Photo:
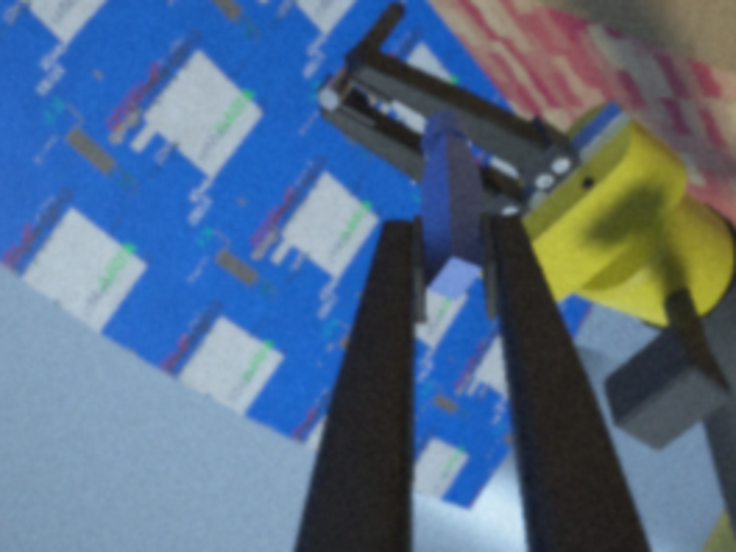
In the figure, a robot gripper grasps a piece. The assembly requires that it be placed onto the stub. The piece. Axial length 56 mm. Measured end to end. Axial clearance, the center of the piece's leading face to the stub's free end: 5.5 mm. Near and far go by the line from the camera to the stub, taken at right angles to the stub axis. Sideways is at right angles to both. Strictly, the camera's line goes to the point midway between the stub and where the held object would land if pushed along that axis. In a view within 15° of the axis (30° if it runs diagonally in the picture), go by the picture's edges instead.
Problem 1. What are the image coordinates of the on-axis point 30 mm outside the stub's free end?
(291, 150)
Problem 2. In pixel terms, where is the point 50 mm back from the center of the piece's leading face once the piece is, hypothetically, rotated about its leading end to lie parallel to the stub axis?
(412, 245)
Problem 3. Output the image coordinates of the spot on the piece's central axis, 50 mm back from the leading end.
(453, 259)
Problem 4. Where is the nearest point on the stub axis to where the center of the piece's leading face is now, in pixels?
(322, 107)
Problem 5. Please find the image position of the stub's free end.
(328, 99)
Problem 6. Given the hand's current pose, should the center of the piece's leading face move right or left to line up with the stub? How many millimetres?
Left, 30.9 mm
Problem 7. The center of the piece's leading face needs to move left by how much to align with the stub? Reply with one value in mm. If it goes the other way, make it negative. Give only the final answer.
30.9
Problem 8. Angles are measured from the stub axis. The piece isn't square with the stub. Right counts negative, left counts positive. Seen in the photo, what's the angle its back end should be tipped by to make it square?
9.2°
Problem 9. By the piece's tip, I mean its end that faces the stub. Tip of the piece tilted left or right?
Left
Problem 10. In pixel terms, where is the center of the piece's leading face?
(446, 130)
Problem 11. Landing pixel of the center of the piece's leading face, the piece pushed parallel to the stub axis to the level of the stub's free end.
(448, 121)
